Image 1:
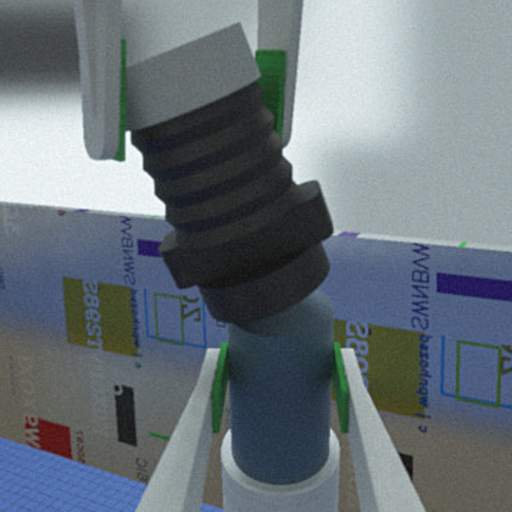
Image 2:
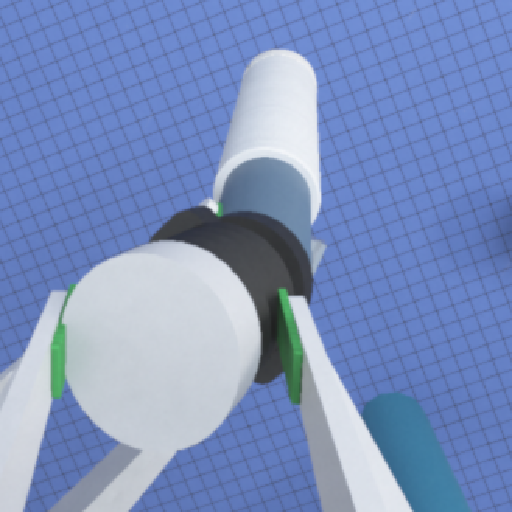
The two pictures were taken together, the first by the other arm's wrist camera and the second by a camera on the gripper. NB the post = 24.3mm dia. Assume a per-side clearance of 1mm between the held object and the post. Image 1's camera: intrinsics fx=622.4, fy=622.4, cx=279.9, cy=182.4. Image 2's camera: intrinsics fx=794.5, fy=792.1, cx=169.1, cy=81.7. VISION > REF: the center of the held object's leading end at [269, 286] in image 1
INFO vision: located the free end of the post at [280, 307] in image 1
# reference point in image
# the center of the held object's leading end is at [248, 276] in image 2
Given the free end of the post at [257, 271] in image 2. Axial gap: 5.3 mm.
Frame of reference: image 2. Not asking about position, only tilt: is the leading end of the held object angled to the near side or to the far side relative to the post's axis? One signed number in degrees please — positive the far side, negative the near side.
16

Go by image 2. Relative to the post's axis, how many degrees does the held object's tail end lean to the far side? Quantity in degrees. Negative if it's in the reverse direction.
-16

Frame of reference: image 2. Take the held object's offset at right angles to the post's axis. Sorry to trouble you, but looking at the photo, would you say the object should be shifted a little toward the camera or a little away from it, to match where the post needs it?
away

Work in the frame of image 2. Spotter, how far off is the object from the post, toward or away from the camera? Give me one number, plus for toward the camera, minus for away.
+1.4 mm

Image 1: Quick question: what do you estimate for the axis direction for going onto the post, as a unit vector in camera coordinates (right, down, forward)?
[0.00, 0.94, 0.34]

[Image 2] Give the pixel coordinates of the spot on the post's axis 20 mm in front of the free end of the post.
[251, 321]

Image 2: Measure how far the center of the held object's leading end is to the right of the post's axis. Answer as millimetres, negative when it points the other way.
-1.9

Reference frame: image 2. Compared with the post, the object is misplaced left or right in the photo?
Left

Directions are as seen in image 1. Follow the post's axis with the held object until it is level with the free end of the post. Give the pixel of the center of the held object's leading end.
[269, 307]

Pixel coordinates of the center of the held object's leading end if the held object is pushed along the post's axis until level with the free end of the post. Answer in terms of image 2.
[250, 264]

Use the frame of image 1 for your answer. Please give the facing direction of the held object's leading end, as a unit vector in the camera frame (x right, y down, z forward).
[0.36, 0.90, 0.26]

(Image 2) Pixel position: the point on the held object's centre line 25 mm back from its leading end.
[210, 304]

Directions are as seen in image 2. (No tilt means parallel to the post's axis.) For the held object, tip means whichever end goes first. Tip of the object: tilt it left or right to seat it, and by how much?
Left by 15°

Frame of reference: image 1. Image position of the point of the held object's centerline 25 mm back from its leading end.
[226, 186]
